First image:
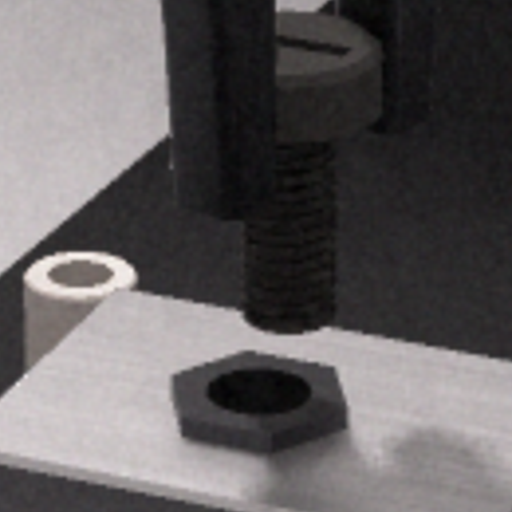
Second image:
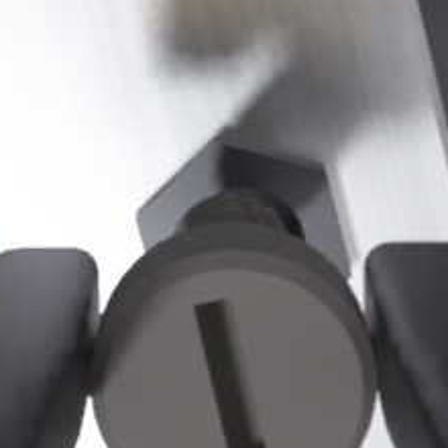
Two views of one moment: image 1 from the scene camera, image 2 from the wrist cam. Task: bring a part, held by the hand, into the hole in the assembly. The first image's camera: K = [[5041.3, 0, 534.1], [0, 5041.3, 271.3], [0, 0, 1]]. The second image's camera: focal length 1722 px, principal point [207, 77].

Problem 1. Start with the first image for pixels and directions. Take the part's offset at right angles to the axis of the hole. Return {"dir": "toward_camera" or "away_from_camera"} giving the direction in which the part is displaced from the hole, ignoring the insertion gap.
{"dir": "toward_camera"}
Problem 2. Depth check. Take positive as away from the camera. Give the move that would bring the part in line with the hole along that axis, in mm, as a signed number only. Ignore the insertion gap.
+0.8
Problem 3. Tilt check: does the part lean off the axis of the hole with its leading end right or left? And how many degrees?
0.7° right
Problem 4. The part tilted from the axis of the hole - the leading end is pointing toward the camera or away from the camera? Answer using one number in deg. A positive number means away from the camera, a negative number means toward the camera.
-0.2
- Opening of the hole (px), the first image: [259, 391]
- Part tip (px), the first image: [288, 316]
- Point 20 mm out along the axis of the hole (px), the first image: [260, 245]
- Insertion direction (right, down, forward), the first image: [-0.03, 0.91, 0.42]
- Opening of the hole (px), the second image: [243, 248]
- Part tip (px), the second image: [229, 248]
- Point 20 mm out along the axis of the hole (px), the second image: [246, 311]
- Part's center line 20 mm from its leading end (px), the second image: [231, 319]
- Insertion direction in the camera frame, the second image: [0.01, -0.20, 0.98]
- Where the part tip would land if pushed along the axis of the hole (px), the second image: [229, 217]
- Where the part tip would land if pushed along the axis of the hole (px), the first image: [287, 394]
